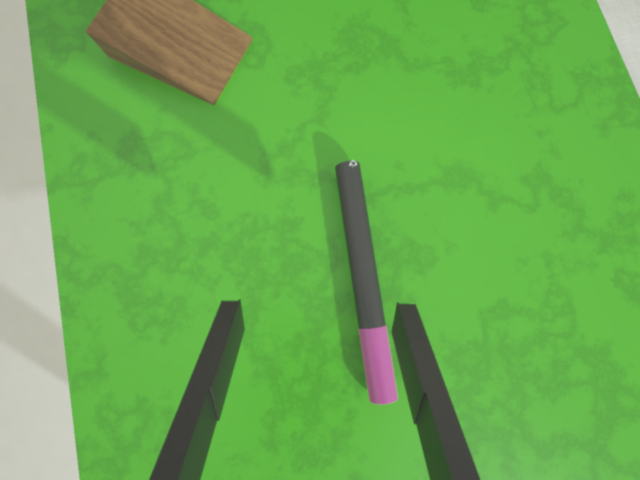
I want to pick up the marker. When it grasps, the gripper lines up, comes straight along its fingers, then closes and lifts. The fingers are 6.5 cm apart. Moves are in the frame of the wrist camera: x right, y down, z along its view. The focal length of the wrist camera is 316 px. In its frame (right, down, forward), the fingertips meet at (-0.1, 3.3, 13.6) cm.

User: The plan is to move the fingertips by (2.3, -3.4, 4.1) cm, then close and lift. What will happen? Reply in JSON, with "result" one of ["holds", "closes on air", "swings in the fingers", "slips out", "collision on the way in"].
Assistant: {"result": "closes on air"}

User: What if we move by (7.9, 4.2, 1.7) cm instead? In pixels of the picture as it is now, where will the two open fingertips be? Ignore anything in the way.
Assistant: (414, 392) and (548, 394)

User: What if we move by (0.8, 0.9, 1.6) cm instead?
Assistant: (267, 325) and (402, 327)
